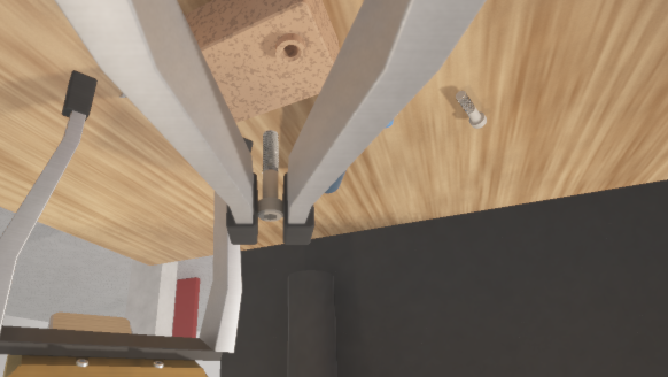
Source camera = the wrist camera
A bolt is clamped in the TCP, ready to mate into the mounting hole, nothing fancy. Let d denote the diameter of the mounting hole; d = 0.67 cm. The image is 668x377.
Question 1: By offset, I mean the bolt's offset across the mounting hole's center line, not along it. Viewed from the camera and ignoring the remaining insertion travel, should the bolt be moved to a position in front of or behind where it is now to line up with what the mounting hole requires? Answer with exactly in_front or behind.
behind
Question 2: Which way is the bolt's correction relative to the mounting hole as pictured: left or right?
Right
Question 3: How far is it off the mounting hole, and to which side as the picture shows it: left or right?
8.7 mm to the left
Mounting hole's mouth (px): x=290, y=53
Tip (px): x=270, y=134
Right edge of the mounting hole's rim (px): x=298, y=52
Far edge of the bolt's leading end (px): x=270, y=139
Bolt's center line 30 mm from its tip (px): x=270, y=204
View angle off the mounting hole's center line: 43°
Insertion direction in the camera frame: [0.00, -0.94, 0.35]
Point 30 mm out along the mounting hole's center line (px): x=292, y=108
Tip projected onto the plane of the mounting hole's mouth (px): x=270, y=46
